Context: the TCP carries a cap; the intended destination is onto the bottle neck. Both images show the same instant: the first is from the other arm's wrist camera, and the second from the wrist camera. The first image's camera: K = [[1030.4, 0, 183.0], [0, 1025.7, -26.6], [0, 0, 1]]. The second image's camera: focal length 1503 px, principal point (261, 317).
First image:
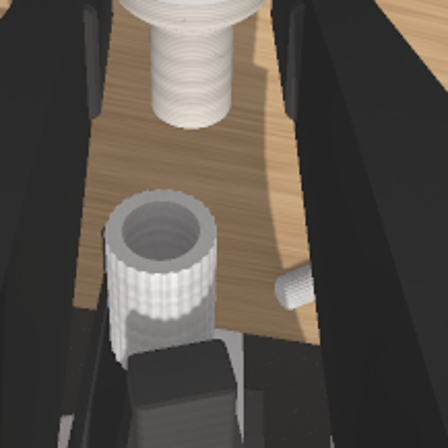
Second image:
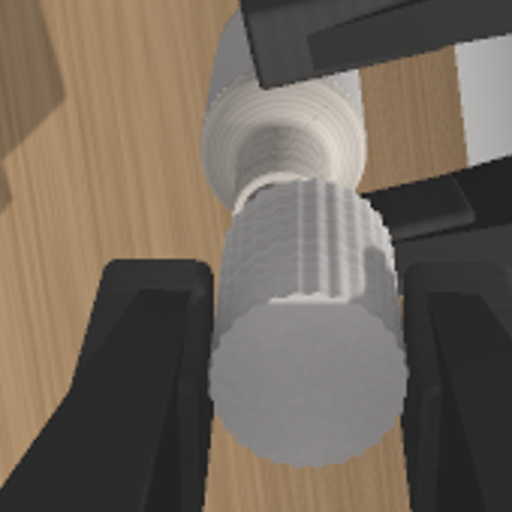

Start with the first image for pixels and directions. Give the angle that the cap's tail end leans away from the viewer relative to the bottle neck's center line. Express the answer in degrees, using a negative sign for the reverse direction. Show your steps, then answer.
Leading end at (161, 229)
20 mm back along its center line: (162, 315)
If it were straight, that would be at (162, 315)
The difference has a component of 0.0 px away from the viewer
At about 5.17 px/mm, that's 0.0 / 5.17 = 0.0 mm
Its tail end leans asin(0.0 / 20) = 0° that way
So: 0
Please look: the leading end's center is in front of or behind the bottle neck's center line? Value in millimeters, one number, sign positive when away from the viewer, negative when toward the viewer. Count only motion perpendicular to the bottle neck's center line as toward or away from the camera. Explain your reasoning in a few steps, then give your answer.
The first image: leading end at (161, 229), bottle neck at (191, 102)
The second image: leading end at (307, 257), bottle neck at (280, 219)
Let g be the gap along the axis, d the offset away from the first image's camera, and s the offset to the right in the first image
s ≈ -4.5 mm
In the first image it looks 19.0 mm out along the axis: 0.76 g - 0.65 d - 0.01 s = 19.0
In the second image it looks 2.7 mm across the axis (right is positive): -0.97 d + 0.22 s = 2.7
Solving: g = 21.7 mm, d = -3.8 mm
So: -3.8
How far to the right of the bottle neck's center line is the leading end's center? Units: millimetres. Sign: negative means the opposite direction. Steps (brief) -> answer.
Leading end at (161, 229), bottle neck at (191, 102)
Gap along the axis ≈ 21.8 mm
Pushed straight on, it lands at (159, 121)
Its miss has a component of 31.9 px to the left
Scale that way ≈ 7.17 px/mm
Offset = 31.9 / 7.17 = 4.4 mm
So: -4.4
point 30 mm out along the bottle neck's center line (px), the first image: (190, 247)
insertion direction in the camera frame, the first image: [0.00, -0.83, -0.56]
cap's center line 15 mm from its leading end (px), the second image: (307, 326)
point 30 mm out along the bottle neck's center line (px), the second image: (276, 341)
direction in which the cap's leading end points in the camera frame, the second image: [0.02, -0.45, 0.89]
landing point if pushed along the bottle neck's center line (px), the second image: (306, 177)
